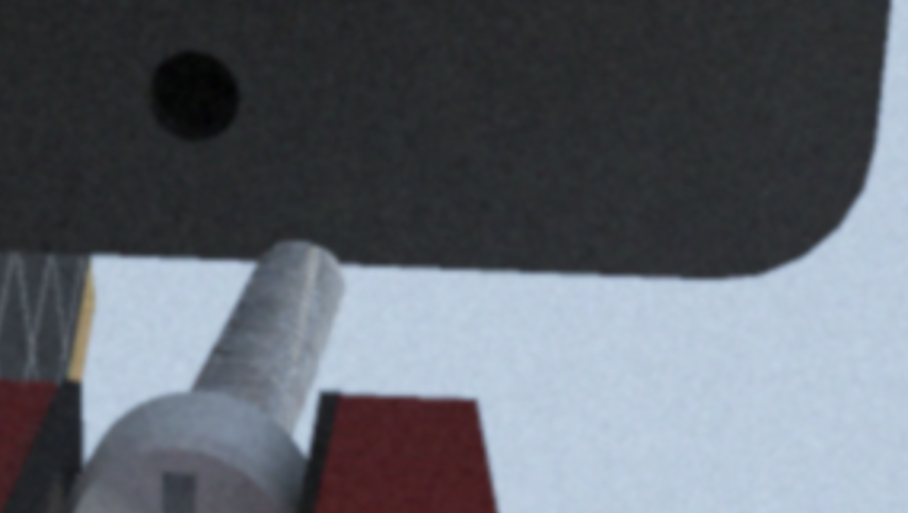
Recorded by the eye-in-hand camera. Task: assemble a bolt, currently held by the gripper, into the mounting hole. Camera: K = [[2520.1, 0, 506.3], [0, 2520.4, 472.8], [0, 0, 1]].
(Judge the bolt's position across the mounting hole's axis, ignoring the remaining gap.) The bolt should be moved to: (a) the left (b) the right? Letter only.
a

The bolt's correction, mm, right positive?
-10.0 mm

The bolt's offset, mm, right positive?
10.0 mm

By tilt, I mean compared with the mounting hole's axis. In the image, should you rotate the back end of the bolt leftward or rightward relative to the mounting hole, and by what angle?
Rightward, 4.3°
